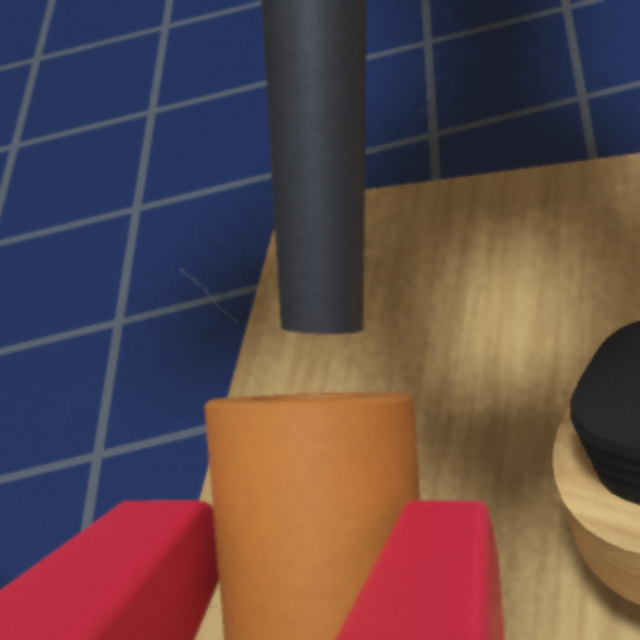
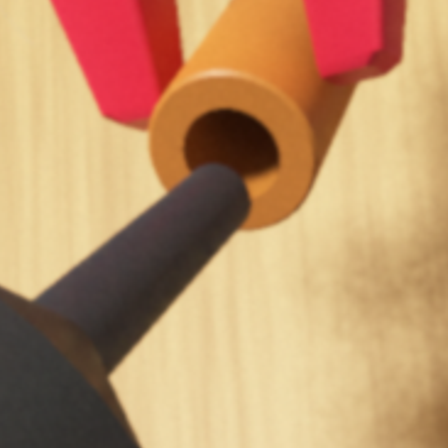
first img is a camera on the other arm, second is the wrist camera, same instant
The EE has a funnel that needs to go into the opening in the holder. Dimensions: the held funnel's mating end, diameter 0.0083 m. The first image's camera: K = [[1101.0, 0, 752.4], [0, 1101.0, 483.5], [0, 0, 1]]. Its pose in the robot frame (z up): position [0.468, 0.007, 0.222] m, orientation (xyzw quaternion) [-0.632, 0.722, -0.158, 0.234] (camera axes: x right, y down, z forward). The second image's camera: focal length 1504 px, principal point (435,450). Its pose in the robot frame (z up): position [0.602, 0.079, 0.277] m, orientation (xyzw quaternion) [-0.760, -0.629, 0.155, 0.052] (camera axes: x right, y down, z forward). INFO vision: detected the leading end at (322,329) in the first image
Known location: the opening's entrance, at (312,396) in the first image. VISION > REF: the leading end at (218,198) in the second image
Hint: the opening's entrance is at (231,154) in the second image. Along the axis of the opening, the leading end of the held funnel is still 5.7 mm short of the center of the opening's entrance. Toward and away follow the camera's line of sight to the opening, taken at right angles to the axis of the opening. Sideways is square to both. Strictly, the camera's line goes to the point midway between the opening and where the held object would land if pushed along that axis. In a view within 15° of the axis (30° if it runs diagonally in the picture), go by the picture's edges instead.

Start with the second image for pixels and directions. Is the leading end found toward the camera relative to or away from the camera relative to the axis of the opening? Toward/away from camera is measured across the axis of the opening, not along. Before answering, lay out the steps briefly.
The second image: leading end at (218,198), opening at (231,154)
The first image: leading end at (322,329), opening at (312,396)
Let g be the gap along the axis, d the offset away from the second image's camera, and s the offset to the right in the second image
s ≈ 0.9 mm
In the second image it looks 4.1 mm out along the axis: 0.47 g + 0.88 d - 0.01 s = 4.1
In the first image it looks 5.8 mm out along the axis: 1.0 g + 0.02 d + 0.04 s = 5.8
Solving: g = 5.7 mm, d = 1.6 mm
Answer: away
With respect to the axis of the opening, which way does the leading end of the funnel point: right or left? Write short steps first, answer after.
Leading end at (218,198)
30 mm back along its center line: (76,333)
If it were straight, that would be at (124,368)
The difference has a component of 59.0 px left
At about 13.33 px/mm, that's 59.0 / 13.33 = 4.4 mm
Its tail end leans asin(4.4 / 30) = 8° that way, so its leading end points right
Answer: right
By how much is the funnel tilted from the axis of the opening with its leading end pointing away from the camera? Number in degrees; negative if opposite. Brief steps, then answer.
If it were straight, the funnel would be seen about 30° from end-on
It's seen about 30° from end-on
Its tail end leans 30 - 30 = 0°
Answer: 0
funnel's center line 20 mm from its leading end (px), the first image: (316,84)
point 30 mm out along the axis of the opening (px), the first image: (286,29)
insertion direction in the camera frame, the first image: [0.02, 0.99, 0.13]
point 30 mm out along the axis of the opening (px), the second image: (143,310)
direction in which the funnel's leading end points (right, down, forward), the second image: [0.24, -0.49, 0.84]
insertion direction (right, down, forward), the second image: [0.12, -0.57, 0.81]
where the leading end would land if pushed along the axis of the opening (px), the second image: (232,172)
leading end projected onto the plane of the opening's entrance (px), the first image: (327,395)
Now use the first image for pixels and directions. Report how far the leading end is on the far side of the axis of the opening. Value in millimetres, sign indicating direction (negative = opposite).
1.4
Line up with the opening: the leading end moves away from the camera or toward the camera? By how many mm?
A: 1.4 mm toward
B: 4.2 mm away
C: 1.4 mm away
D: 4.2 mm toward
A
